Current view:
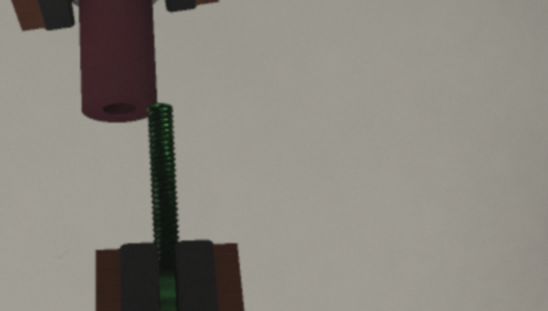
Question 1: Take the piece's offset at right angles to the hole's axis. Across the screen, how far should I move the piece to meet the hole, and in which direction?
6.1 mm to the left
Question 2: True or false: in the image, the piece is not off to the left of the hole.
True
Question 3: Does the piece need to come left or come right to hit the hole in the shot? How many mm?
Left, 6.1 mm
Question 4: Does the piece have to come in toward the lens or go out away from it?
out
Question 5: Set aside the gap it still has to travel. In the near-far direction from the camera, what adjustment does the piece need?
Move it farther from the camera.
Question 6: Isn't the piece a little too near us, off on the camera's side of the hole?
Yes
